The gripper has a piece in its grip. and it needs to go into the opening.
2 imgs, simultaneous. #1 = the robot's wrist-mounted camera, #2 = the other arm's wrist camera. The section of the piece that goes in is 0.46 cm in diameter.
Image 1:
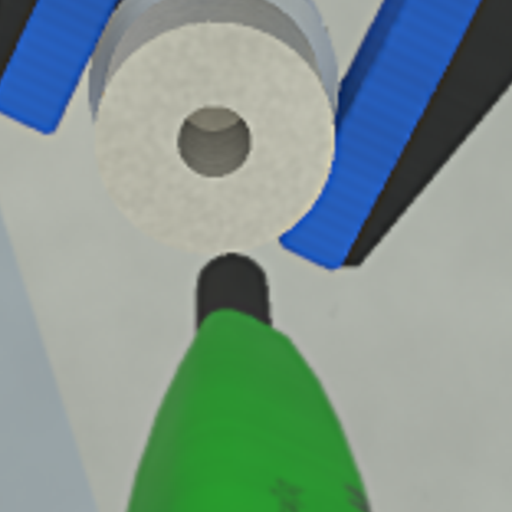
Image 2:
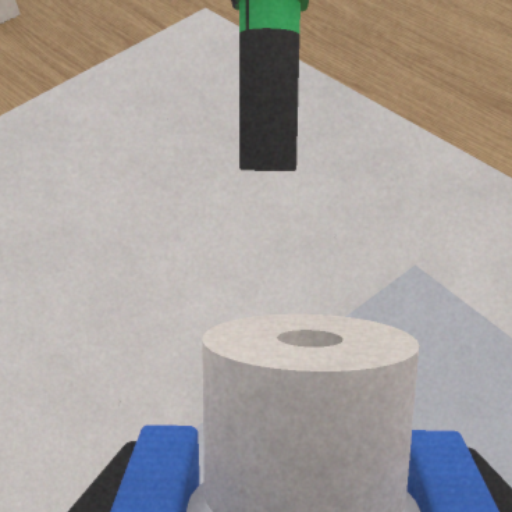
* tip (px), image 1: (232, 285)
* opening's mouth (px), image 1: (214, 141)
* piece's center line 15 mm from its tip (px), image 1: (236, 387)
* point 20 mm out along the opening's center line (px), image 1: (216, 237)
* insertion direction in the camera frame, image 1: [0.02, -0.38, 0.92]
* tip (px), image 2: (267, 170)
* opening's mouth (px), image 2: (310, 338)
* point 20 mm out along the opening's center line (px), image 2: (320, 64)
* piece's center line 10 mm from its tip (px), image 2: (269, 35)
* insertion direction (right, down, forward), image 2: [-0.02, 0.96, 0.28]
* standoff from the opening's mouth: 12.6 mm
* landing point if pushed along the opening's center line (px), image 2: (265, 322)
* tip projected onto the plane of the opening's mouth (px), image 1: (229, 221)

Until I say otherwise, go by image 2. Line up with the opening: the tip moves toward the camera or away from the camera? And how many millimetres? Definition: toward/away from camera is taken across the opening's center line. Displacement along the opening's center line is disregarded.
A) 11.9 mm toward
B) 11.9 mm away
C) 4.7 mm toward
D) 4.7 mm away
C

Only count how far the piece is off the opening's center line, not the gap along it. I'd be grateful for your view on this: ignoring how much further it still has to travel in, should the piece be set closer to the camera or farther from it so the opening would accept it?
closer
